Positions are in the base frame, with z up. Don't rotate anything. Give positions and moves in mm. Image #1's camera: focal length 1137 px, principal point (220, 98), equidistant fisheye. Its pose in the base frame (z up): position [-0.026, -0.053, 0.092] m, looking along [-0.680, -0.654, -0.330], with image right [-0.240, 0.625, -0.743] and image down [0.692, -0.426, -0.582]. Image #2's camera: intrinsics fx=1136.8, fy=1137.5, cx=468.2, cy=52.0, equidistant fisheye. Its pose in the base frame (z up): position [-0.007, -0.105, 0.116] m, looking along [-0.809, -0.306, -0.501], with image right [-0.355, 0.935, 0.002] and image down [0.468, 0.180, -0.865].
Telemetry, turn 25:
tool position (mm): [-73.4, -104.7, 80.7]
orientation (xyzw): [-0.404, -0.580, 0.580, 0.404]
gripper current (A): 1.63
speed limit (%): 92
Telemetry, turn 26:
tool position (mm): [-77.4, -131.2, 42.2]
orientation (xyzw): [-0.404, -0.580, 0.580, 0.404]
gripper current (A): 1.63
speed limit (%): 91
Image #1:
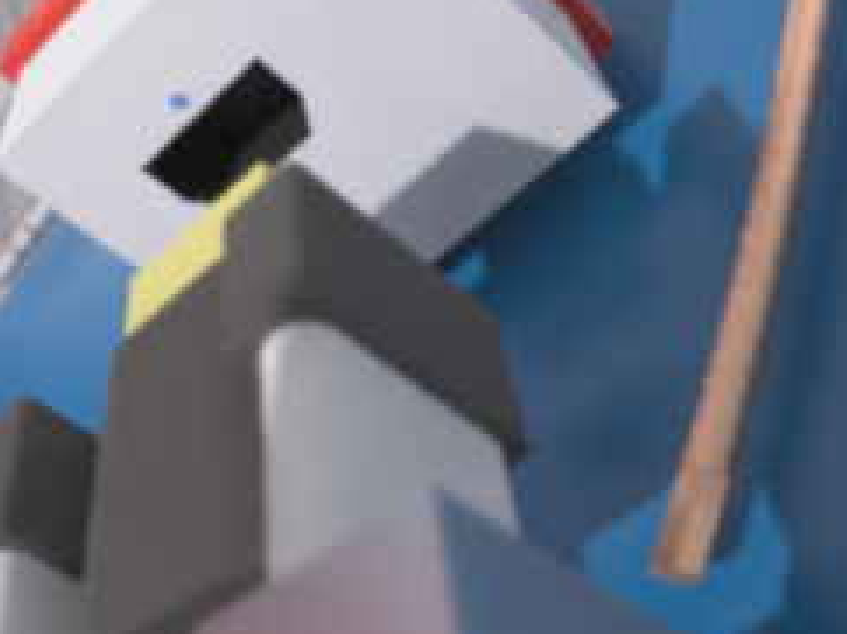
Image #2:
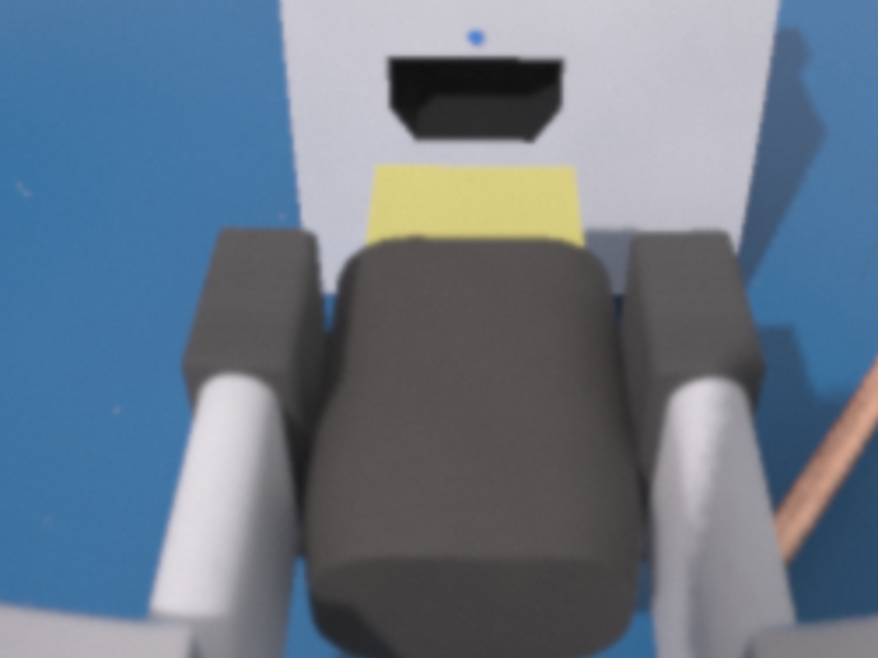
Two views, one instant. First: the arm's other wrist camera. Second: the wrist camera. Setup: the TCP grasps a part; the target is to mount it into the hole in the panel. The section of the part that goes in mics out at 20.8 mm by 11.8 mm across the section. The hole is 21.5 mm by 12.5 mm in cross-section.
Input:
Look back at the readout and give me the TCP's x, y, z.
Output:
[-77.4, -131.2, 42.2]
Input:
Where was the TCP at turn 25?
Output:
[-73.4, -104.7, 80.7]
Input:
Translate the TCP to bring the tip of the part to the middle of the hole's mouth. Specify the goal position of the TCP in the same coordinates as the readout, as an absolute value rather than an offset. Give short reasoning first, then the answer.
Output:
Now at [-77.4, -131.2, 42.2]
Move by [-20.0, -7.4, 0.2]
x: -77.4 - 20.0 = -97.4
y: -131.2 - 7.4 = -138.6
z: 42.2 + 0.2 = 42.4
=> [-97.4, -138.6, 42.4]
